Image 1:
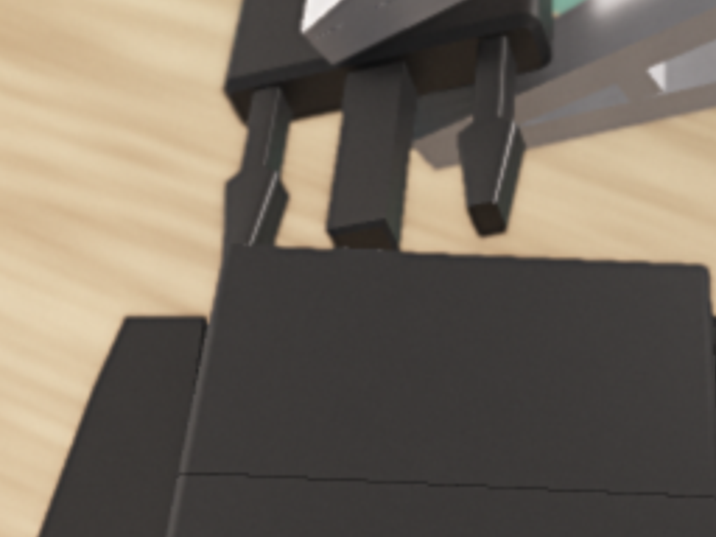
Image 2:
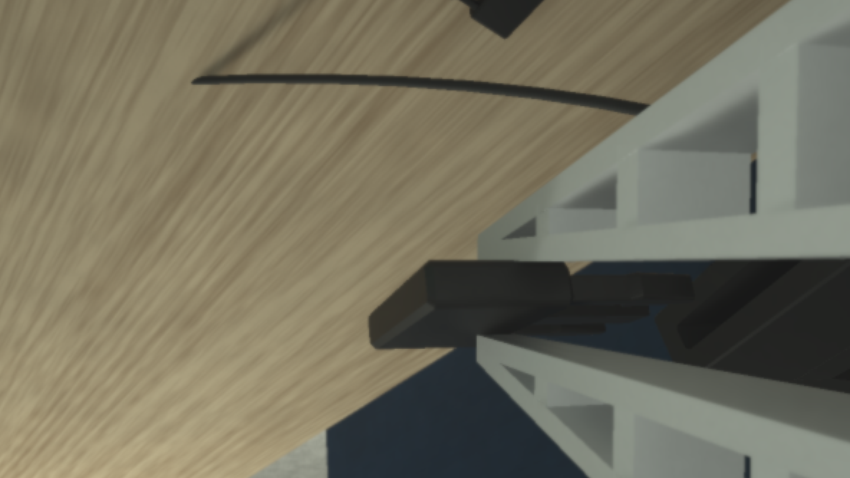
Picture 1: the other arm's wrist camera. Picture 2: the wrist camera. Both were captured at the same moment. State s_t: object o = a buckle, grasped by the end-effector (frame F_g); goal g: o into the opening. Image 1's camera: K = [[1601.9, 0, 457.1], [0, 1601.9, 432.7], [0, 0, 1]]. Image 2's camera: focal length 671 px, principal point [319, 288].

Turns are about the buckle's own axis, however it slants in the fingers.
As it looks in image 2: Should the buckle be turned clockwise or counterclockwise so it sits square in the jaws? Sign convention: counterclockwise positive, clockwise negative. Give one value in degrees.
-18
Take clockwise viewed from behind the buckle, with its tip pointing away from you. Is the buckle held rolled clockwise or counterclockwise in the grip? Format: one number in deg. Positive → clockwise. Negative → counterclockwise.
-18
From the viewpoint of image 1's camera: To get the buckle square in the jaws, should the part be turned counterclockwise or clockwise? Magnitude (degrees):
Counterclockwise, 18°
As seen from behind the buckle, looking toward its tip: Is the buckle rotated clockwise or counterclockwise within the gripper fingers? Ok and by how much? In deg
Counterclockwise, 18°
